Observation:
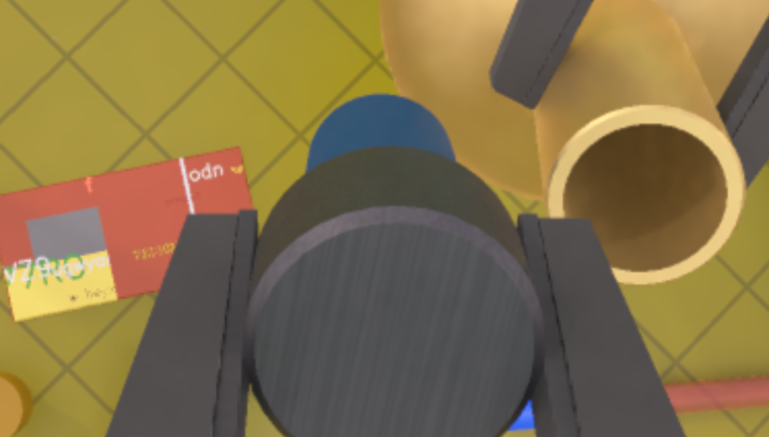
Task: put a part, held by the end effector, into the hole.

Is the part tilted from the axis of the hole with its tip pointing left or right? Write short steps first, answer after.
Tip at (380,164)
30 mm back along its center line: (388,271)
If it were straight, that would be at (361,288)
The difference has a component of 28.5 px right
At about 11.03 px/mm, that's 28.5 / 11.03 = 2.6 mm
Its tail end leans asin(2.6 / 30) = 5° that way, so its tip points left
Final answer: left
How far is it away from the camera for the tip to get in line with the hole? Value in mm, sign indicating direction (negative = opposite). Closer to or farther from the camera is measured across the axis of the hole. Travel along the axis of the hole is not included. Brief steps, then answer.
Tip at (380,164), hole at (644,199)
Gap along the axis ≈ 0.9 mm
Pushed straight in, it lands at (381,161)
Its miss has a component of 58.1 px towards the camera
Scale that way ≈ 8.41 px/mm
Offset = 58.1 / 8.41 = 6.9 mm
Final answer: 6.9
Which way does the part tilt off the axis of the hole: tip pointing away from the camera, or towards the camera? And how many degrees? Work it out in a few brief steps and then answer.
If it were straight, the part would be seen about 22° from end-on
It's seen about 19° from end-on
Its tail end leans 22 - 19 = 3° towards the camera, so its tip points away from the camera
Final answer: away, 3 degrees
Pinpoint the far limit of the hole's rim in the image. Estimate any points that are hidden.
(646,271)
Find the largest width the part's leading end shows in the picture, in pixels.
146 px
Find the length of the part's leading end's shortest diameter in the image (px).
138 px
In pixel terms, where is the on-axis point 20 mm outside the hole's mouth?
(667,281)
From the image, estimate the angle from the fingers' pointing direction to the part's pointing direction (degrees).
14 degrees
